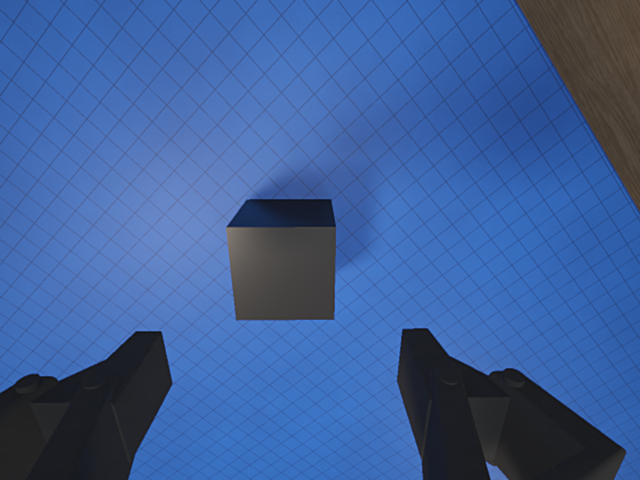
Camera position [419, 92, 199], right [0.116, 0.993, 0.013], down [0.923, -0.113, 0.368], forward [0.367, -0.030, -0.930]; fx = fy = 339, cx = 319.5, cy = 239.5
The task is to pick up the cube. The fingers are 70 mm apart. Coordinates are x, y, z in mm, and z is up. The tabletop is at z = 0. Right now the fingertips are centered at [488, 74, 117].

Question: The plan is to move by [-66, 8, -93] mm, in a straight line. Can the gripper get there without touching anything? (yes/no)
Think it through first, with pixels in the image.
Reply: Path of the gripper's tip: [283, 357] to [295, 116]
Height above the table: 117 mm to 24 mm
Nothing is in the way.
Answer: yes

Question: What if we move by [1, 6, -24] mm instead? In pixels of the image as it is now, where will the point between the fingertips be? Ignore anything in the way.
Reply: [305, 311]

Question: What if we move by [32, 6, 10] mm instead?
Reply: [317, 460]

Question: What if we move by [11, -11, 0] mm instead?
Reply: [255, 388]

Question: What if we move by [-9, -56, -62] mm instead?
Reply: [173, 263]
